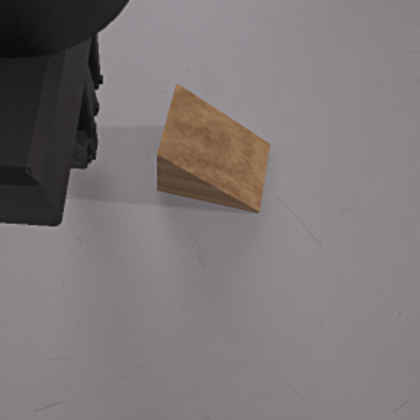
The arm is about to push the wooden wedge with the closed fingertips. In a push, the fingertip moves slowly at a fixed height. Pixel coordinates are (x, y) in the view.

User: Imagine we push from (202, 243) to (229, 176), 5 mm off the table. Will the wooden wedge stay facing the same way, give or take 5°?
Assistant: No.
